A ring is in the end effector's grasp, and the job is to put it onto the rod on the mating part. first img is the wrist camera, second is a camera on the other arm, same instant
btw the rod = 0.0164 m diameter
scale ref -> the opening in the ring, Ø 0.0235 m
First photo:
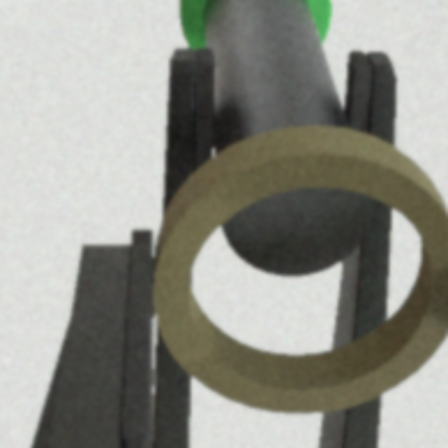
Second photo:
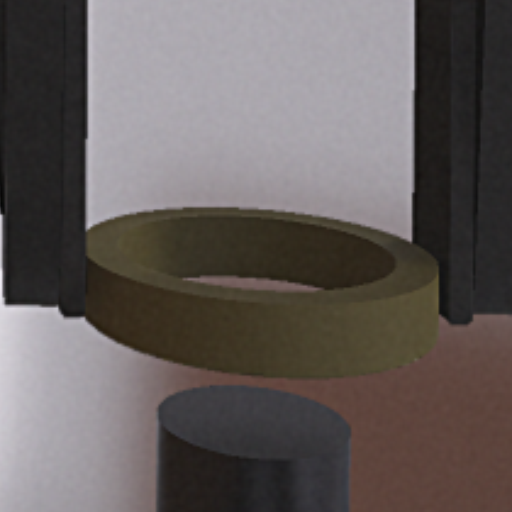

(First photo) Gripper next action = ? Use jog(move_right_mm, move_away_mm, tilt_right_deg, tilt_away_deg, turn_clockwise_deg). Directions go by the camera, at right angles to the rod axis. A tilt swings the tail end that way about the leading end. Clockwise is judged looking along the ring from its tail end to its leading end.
jog(0.0, 0.0, 0, 0, 0)
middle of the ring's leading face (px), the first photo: (305, 260)
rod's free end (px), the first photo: (296, 213)
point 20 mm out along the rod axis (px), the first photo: (317, 326)
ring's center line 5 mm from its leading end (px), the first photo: (310, 289)
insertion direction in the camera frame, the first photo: [0.00, -0.57, 0.82]
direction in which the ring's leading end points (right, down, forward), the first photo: [0.00, -0.57, 0.82]
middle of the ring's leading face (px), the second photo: (253, 316)
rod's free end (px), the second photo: (252, 420)
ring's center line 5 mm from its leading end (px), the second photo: (253, 259)
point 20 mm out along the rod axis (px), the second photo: (254, 192)
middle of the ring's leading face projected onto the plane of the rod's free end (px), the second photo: (252, 420)
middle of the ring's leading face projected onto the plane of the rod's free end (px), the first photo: (296, 213)
